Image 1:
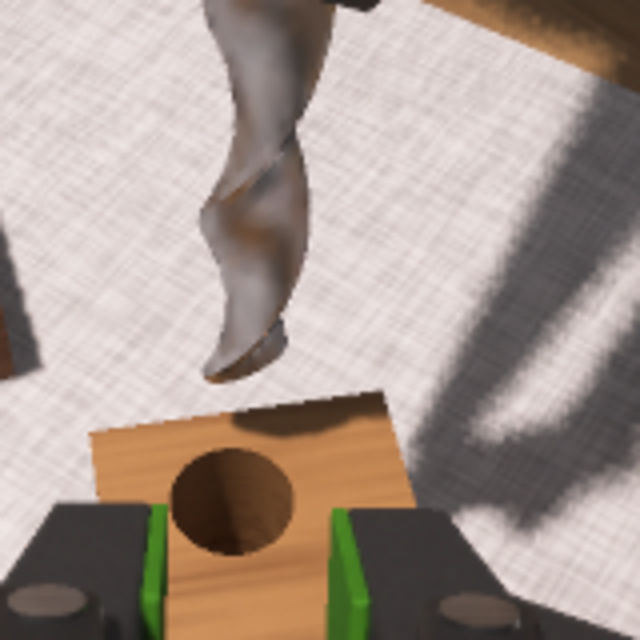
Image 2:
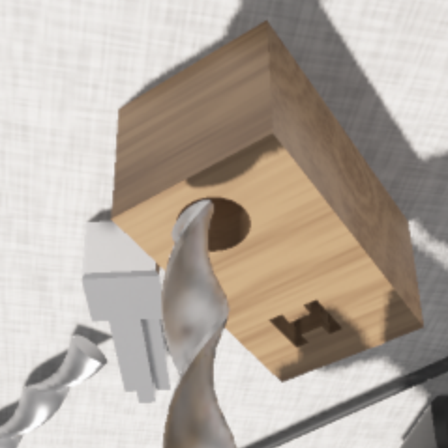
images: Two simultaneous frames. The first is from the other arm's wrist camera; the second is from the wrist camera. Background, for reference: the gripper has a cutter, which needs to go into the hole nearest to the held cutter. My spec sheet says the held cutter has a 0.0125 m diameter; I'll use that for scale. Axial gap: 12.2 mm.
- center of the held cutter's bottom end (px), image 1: [244, 356]
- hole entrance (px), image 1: [232, 500]
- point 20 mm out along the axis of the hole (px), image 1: [232, 411]
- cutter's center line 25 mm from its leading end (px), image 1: [253, 225]
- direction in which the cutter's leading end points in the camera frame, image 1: [0.01, 0.56, 0.83]
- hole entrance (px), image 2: [213, 225]
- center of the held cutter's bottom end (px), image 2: [192, 221]
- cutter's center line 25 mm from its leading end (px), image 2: [195, 322]
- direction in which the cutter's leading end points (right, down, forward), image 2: [-0.03, -0.86, 0.51]
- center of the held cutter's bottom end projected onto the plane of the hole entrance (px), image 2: [192, 177]
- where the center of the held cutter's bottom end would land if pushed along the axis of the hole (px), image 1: [243, 412]

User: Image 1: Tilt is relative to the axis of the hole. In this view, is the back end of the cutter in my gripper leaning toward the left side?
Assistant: No

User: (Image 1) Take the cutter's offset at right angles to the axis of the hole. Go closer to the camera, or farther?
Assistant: Closer.

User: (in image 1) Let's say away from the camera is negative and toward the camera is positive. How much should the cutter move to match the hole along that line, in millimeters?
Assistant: +13.5 mm

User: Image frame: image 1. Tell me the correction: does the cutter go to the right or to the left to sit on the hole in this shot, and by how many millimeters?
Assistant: To the left, 1.3 millimeters
